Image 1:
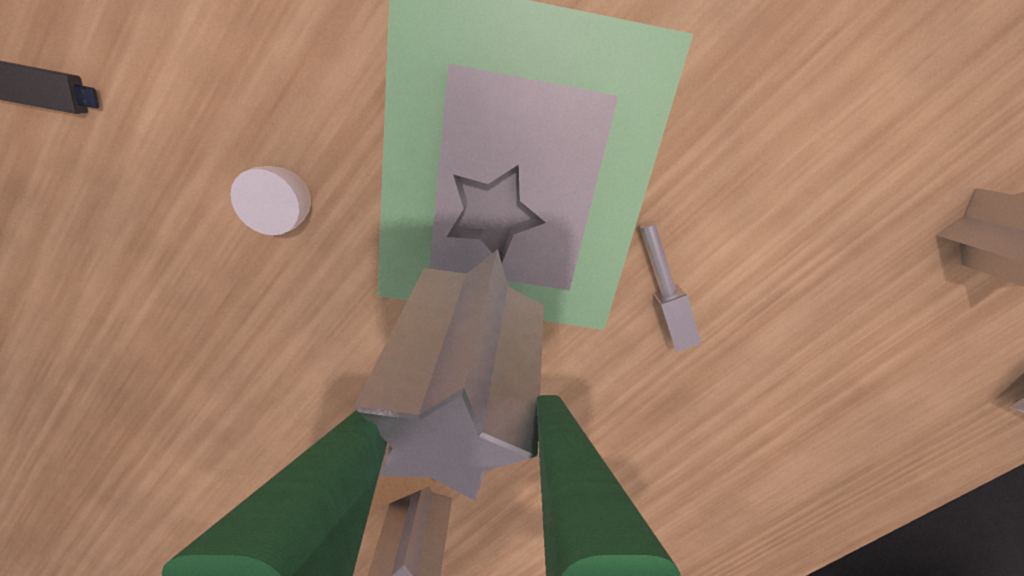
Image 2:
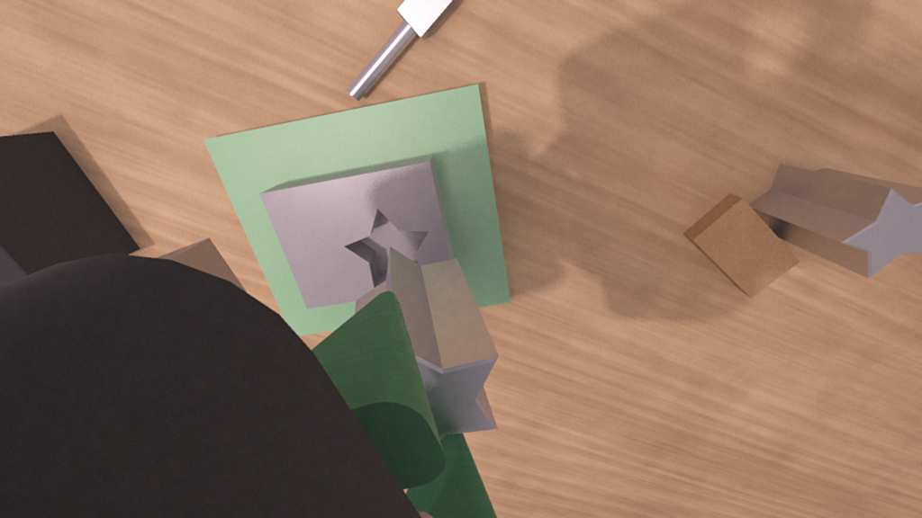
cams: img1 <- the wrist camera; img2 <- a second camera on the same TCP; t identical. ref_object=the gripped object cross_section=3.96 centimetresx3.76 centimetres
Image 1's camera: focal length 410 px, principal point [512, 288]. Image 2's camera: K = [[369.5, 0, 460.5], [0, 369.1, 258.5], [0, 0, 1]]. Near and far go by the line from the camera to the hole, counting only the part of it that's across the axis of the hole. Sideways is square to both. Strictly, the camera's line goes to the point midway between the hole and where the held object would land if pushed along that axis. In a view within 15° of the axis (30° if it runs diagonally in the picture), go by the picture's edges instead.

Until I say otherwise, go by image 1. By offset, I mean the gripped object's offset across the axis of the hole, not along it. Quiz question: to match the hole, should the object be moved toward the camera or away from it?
Toward it
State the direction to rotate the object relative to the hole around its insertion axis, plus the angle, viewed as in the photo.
clockwise, 10°
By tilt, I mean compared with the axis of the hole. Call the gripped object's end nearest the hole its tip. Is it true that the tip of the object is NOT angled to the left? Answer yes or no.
yes
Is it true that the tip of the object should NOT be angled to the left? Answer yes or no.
no
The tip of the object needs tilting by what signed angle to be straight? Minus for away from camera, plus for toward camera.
-11°
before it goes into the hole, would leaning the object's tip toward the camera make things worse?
yes
